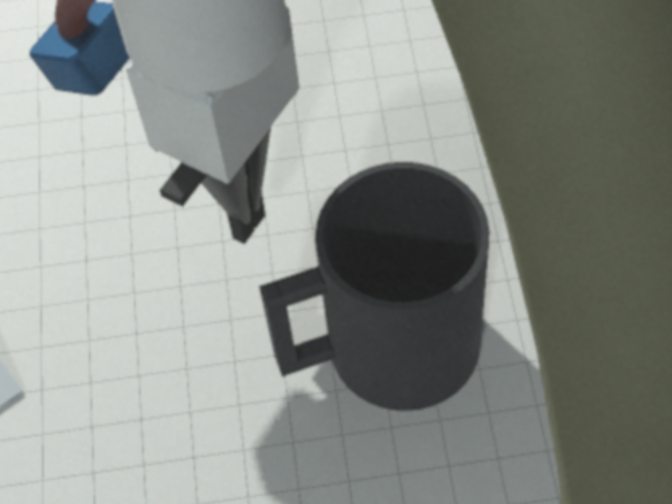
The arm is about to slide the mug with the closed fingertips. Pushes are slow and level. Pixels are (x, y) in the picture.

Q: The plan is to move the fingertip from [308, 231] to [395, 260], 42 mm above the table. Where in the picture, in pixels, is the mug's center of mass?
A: [391, 302]

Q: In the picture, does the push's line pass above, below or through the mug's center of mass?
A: Above it

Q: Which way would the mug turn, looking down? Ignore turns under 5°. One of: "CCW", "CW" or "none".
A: CW
